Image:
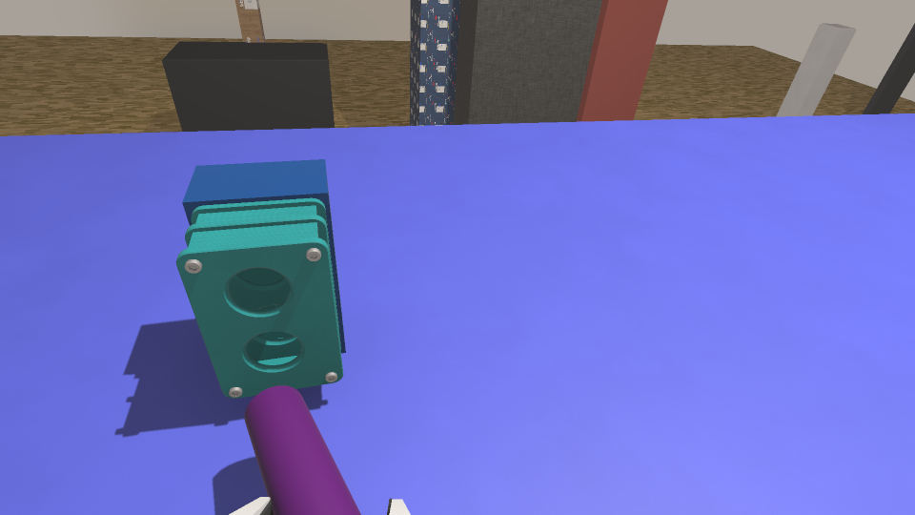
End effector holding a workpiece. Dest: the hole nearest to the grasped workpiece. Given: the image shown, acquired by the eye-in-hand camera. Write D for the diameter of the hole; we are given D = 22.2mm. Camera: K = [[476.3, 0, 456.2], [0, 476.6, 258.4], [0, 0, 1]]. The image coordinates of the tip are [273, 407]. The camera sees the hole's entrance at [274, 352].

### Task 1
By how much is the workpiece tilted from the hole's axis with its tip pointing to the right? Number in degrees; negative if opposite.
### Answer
-14
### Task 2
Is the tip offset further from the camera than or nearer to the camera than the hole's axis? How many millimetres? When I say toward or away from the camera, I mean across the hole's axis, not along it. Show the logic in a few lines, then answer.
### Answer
Tip at [273, 407], hole at [274, 352]
Gap along the axis ≈ 24.3 mm
Pushed straight in, it lands at [276, 360]
Its miss has a component of 8.4 px further from the camera
Scale that way ≈ 1.63 px/mm
Offset = 8.4 / 1.63 = 5.2 mm
=> 5.2 mm further
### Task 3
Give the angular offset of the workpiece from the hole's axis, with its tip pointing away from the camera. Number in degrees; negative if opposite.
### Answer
+17
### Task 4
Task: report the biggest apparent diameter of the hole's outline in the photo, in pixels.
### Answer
56
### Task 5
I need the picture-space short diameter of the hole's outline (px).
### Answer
36
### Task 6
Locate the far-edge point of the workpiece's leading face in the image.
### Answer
[274, 426]
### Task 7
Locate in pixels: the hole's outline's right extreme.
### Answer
[301, 352]
